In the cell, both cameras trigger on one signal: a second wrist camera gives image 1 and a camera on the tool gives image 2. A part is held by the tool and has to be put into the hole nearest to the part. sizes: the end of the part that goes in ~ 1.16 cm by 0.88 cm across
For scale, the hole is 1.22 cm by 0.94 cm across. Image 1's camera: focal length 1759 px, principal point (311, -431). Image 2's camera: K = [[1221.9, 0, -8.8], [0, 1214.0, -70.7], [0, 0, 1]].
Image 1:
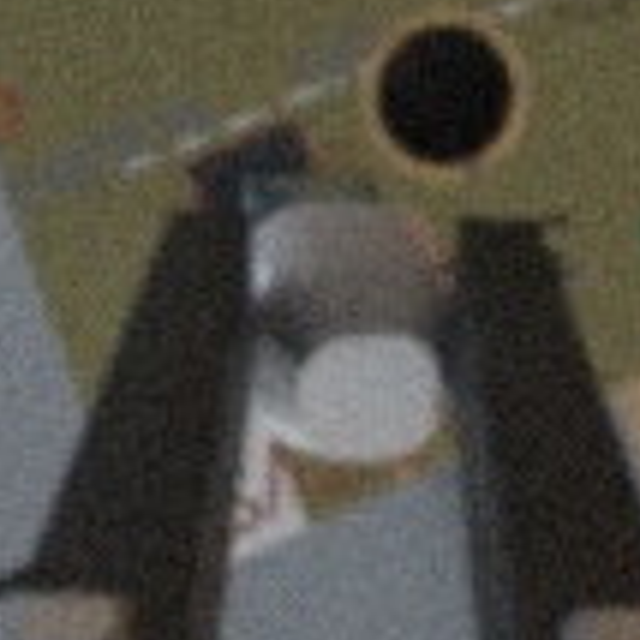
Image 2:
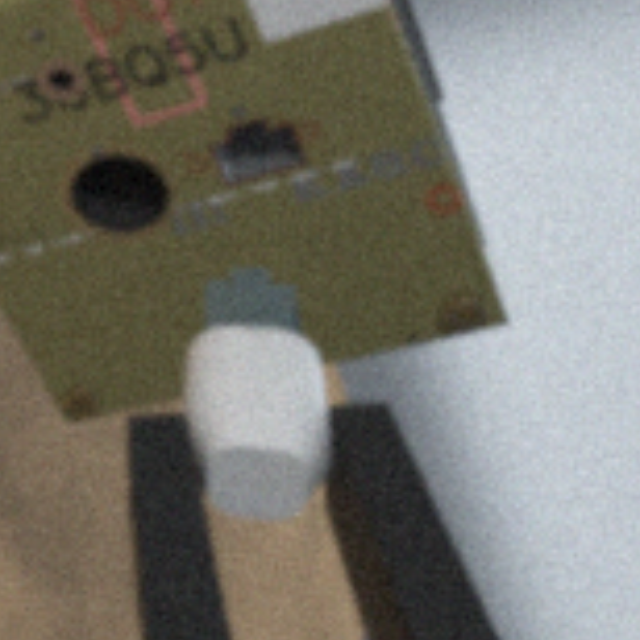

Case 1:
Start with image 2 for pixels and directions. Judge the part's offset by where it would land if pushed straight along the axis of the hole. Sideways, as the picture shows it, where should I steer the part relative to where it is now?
Further right
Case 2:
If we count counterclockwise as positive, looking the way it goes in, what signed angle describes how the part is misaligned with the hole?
-21°
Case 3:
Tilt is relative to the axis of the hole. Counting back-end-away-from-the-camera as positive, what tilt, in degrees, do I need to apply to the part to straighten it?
8 degrees
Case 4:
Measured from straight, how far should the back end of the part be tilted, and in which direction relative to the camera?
8°, away from the camera
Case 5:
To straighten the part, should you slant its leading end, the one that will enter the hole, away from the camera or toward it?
toward
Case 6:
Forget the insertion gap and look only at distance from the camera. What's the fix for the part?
Move it toward the camera.
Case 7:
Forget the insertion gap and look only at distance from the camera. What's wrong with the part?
Too far from the camera.
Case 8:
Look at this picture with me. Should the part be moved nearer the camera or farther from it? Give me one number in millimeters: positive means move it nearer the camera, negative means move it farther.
+4.3 mm
